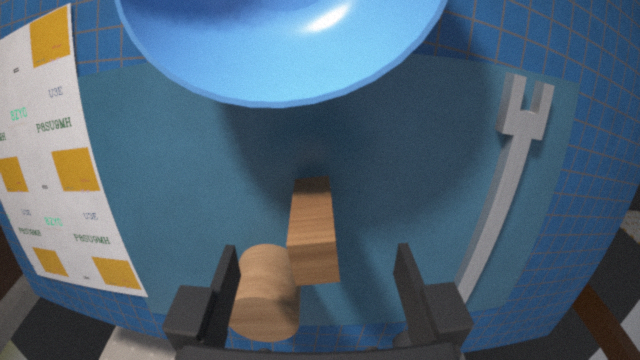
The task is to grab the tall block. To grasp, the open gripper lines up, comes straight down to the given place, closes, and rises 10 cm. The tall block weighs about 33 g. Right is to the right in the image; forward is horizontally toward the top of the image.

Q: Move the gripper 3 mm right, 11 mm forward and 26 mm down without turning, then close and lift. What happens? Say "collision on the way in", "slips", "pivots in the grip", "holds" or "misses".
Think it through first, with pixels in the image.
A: Open fingertips: (250, 216) and (393, 214)
Their height above the table: 54 mm
Way in: clear.
The fingers overlap it by 23 mm from their tips.
Width at the pads: 26 mm
Once gripped, the pads press on it head-on.
Weight: about 33 g
Center of mass: (314, 224), 12 mm horizontally from the middle of where it's gripped
The pads can hold that.
Answer: holds

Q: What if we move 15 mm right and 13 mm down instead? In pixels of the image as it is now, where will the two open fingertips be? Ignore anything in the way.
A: (268, 246) and (415, 242)

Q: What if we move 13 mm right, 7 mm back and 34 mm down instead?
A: (270, 234) and (400, 232)

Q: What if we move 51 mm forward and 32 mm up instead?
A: (197, 209) and (435, 206)

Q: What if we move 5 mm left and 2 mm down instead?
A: (230, 257) and (385, 256)

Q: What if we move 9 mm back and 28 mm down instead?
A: (249, 242) and (383, 240)

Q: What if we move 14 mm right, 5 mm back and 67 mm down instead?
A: (277, 203) and (391, 202)

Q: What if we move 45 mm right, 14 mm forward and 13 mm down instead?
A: (324, 225) and (468, 220)

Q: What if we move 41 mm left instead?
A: (168, 256) and (316, 261)
